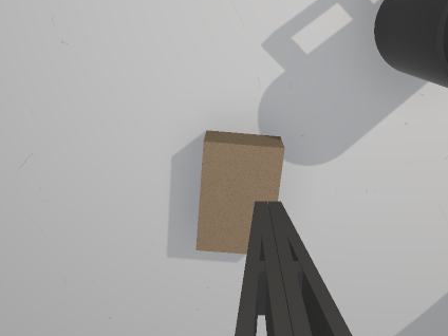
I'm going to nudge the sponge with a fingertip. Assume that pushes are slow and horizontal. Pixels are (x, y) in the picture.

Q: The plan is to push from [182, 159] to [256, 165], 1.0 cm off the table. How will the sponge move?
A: It slides, and turns clockwise by about 40° (seen from above).

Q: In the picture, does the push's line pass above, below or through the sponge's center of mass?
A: Above it

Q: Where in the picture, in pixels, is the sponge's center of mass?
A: [238, 193]

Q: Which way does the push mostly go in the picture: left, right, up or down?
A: right
